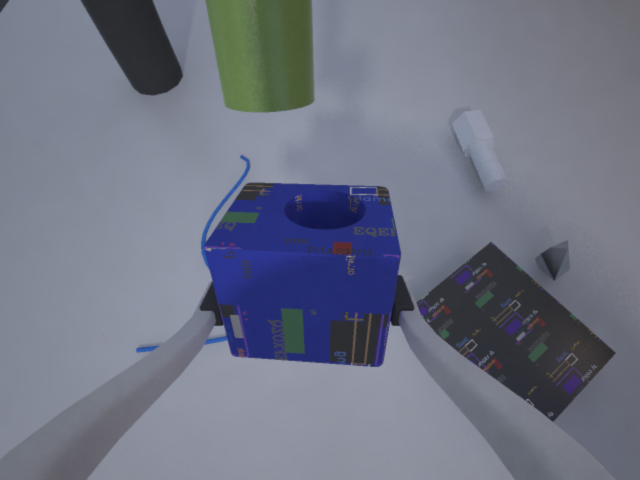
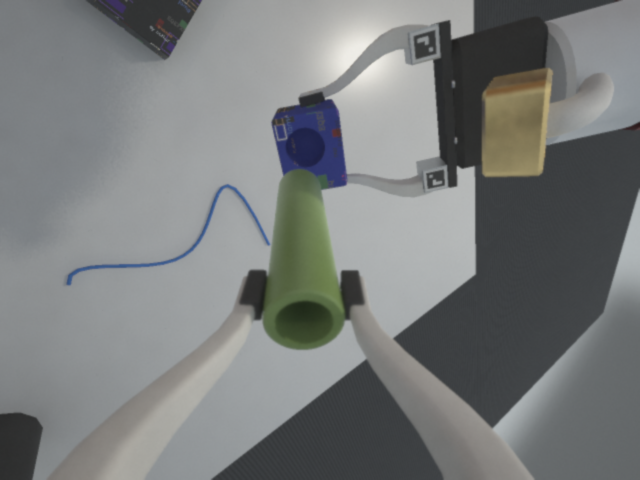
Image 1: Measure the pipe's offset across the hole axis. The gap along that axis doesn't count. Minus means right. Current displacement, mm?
14.1 mm
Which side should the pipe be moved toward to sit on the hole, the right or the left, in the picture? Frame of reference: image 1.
right
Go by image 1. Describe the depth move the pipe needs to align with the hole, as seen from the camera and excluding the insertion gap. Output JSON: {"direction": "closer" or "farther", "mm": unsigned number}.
{"direction": "closer", "mm": 8.3}
